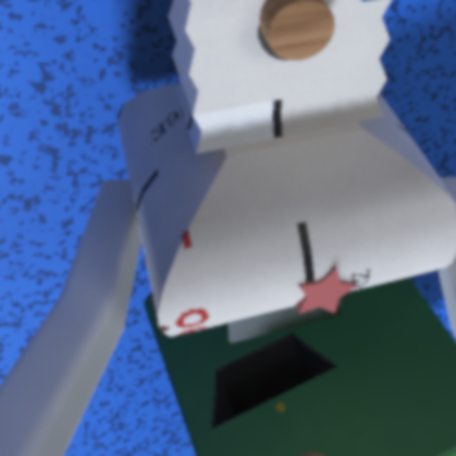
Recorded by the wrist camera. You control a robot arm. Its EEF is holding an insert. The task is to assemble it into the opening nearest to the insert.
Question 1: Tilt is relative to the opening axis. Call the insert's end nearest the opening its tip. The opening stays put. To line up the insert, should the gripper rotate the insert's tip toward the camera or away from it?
Rotate the tip 2° away from the camera.

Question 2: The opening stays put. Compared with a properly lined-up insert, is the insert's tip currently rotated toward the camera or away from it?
The tip is rotated 2° toward the camera.

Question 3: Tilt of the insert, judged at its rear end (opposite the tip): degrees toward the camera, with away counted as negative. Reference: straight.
-2°

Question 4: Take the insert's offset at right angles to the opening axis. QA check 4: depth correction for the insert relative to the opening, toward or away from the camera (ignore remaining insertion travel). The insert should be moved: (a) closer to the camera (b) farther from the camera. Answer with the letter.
a

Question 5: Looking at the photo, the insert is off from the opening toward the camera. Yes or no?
No

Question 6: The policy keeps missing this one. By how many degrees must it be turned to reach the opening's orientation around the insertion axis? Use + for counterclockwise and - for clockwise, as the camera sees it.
6°

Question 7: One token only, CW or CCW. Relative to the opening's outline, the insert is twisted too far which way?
CW

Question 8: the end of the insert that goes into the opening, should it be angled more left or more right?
right

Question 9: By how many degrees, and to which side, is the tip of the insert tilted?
9° to the left

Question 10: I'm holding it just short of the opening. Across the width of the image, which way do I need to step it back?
To the left.

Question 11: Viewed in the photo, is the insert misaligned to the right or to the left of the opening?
Right
